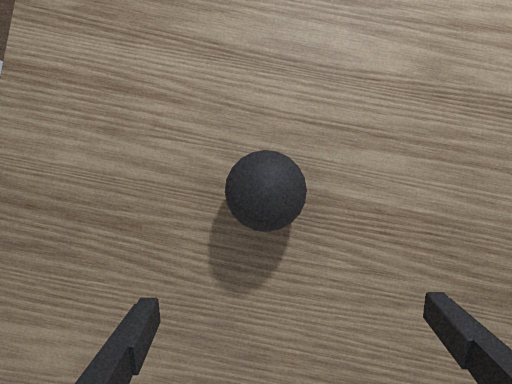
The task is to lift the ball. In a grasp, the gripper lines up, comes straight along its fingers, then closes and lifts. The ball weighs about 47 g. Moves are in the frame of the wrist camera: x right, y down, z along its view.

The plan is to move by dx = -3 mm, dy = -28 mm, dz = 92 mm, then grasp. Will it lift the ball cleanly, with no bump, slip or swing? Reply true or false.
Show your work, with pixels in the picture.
Open fingertips: (198, 207) and (342, 204)
Their height above the table: 59 mm
Way in: clear.
Between the pads: nothing. They close 6 mm short of it.
Answer: false

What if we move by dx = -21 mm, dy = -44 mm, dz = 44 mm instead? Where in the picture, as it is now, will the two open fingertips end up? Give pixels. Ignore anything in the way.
(137, 175) and (327, 171)

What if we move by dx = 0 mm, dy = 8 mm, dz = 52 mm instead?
(190, 289) and (370, 286)

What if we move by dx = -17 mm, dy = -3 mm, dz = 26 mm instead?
(132, 280) and (346, 276)

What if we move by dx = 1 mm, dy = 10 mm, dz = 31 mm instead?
(183, 310) and (390, 306)

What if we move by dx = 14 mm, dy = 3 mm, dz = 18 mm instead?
(213, 301) and (440, 296)

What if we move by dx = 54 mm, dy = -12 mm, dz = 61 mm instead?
(305, 243) and (476, 240)
